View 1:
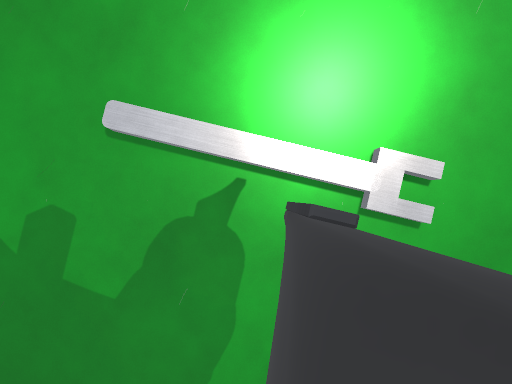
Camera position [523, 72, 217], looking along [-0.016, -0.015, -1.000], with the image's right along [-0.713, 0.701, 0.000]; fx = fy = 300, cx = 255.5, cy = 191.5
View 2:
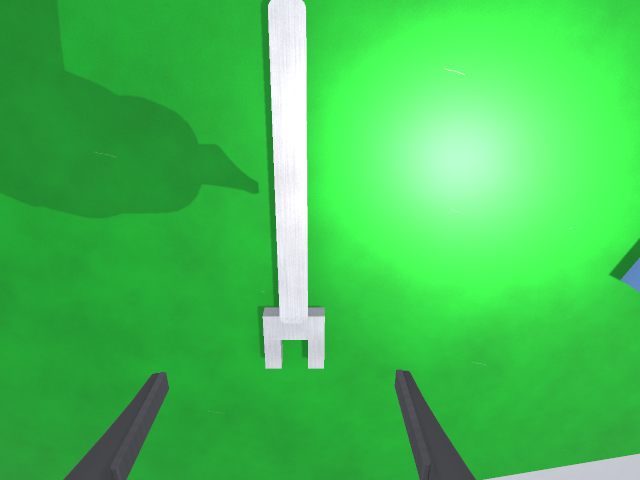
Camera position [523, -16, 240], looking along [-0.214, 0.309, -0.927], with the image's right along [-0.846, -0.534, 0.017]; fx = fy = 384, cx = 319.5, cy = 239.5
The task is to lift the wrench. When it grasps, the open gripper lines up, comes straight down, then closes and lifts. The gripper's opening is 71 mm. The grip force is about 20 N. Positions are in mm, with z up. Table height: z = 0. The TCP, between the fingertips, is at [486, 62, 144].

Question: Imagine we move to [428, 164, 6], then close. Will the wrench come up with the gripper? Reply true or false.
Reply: false
